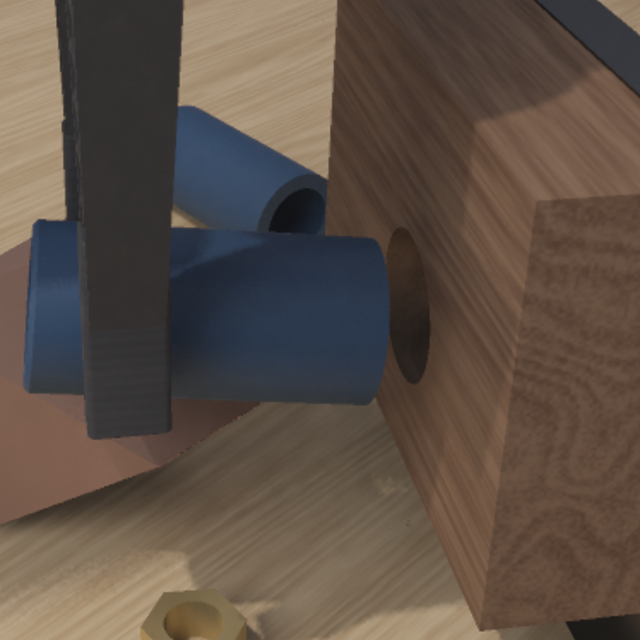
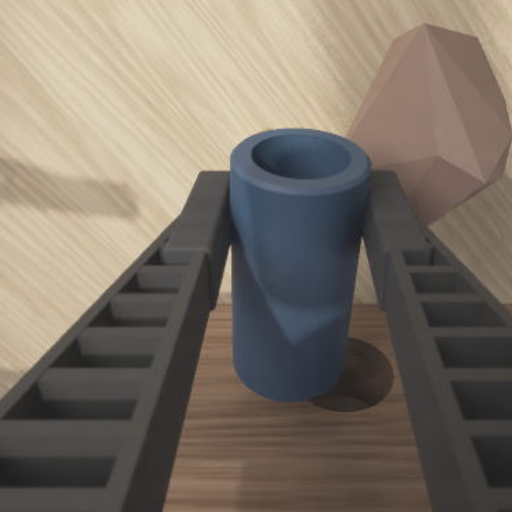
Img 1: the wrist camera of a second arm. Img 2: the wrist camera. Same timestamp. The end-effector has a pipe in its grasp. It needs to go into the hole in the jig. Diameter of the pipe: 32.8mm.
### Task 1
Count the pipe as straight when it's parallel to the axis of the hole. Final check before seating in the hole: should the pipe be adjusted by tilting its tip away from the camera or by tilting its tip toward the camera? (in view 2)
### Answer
It should be adjusted by tilting its tip 6° toward the camera.

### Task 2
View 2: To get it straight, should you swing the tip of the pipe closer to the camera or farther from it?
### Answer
closer

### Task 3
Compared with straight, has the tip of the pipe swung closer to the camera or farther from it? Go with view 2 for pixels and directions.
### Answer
farther

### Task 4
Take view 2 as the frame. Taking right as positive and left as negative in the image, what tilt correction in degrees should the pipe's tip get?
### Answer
3°

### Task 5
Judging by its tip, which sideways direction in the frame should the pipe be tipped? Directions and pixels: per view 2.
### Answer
Right

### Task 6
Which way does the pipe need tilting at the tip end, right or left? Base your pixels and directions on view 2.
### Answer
Right

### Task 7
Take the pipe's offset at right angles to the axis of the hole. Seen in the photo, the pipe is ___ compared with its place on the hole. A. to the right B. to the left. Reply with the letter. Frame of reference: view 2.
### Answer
B

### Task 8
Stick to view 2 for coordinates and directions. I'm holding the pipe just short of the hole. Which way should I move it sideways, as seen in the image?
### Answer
Right.

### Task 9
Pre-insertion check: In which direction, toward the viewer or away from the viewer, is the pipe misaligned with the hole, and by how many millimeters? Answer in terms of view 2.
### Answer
Toward the viewer, 8.4 mm

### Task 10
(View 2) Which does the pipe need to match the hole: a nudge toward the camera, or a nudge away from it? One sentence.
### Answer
It needs a nudge away from the camera.

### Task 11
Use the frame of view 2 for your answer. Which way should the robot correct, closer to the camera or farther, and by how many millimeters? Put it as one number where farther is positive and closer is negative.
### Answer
+8.4 mm
